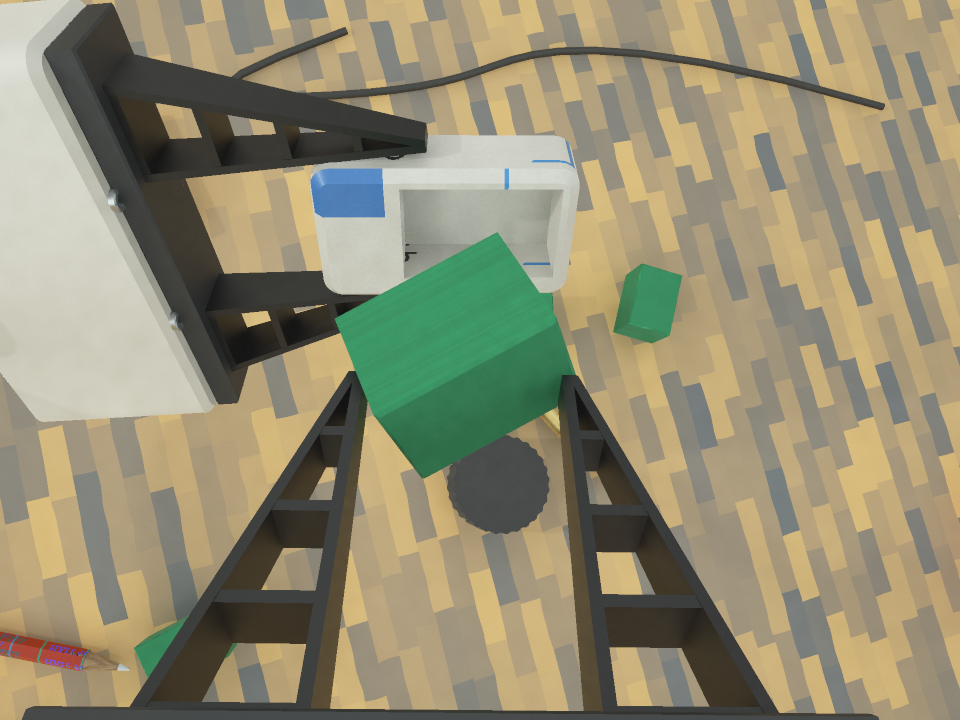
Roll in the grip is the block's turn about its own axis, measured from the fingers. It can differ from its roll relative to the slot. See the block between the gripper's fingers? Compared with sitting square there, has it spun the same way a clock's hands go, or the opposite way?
It has spun the opposite way to a clock's hands, by 20°.
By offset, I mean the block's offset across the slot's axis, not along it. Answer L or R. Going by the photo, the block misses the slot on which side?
L
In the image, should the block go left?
No
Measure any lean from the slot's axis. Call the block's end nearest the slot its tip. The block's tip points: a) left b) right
a
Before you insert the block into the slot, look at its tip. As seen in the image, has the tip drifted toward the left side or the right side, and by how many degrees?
The left side, 20 degrees
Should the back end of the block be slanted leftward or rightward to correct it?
It should be slanted leftward.
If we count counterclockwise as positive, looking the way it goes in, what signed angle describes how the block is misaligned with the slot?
20°
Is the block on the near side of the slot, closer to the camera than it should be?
Yes
